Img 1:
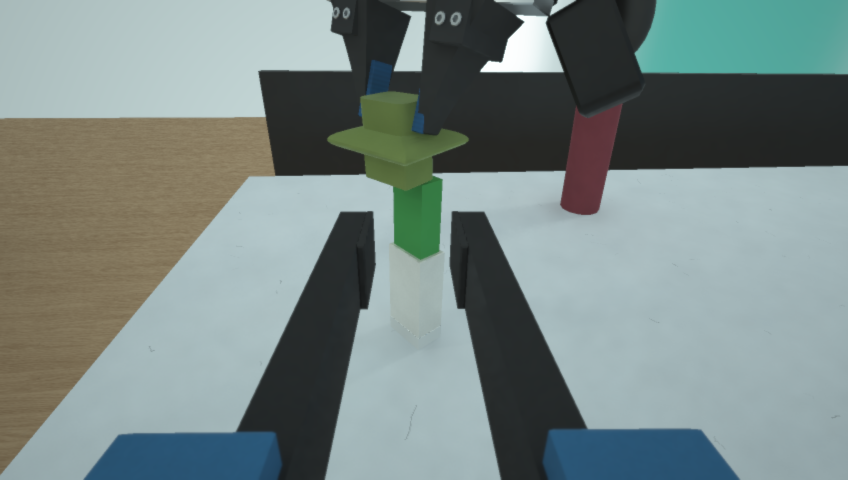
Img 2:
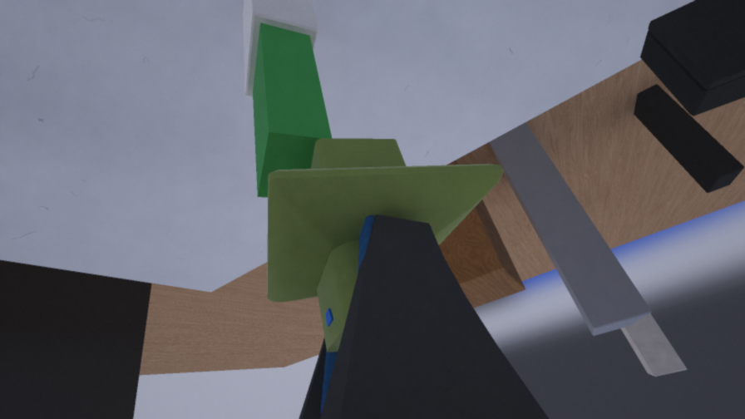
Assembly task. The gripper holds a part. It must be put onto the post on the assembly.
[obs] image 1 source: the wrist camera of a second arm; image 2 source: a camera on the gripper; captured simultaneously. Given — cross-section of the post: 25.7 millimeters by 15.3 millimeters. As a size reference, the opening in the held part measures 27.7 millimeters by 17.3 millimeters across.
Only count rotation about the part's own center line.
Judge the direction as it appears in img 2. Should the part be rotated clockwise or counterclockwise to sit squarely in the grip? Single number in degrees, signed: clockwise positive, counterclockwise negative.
0
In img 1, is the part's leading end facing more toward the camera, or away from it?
Away
